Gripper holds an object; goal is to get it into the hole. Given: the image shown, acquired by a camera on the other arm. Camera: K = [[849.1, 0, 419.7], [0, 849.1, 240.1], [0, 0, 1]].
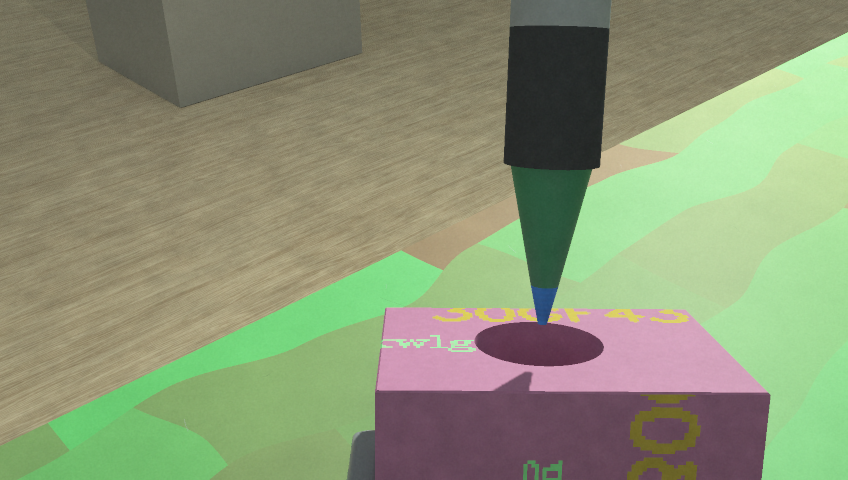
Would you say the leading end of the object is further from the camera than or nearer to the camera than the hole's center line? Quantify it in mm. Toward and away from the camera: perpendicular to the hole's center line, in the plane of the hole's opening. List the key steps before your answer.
Leading end at (542,323), hole at (538,342)
Gap along the axis ≈ 3.1 mm
Pushed straight in, it lands at (540,359)
Its miss has a component of 16.7 px nearer to the camera
Scale that way ≈ 4.11 px/mm
Offset = 16.7 / 4.11 = 4.1 mm
Answer: nearer, 4.1 mm
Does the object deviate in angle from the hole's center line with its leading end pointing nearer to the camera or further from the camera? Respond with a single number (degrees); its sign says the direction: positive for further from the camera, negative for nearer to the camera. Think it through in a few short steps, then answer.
Leading end at (542,323)
20 mm back along its center line: (556,74)
If it were straight, that would be at (552,74)
The difference has a component of 0.3 px further from the camera
At about 0.46 px/mm, that's 0.3 / 0.46 = 0.7 mm
Its rear end leans asin(0.7 / 20) = 2° that way, so its leading end points nearer to the camera
Answer: -2
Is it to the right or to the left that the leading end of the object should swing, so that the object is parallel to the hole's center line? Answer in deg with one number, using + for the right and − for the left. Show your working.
Leading end at (542,323)
20 mm back along its center line: (556,74)
If it were straight, that would be at (552,74)
The difference has a component of 3.7 px to the right
At about 13.2 px/mm, that's 3.7 / 13.2 = 0.3 mm
Its rear end leans asin(0.3 / 20) = 1° that way, so its leading end points to the left
Answer: 1
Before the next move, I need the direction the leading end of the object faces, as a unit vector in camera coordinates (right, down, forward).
[-0.03, 0.98, 0.20]
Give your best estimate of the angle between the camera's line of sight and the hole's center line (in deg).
70°
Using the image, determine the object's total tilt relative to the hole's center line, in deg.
2°
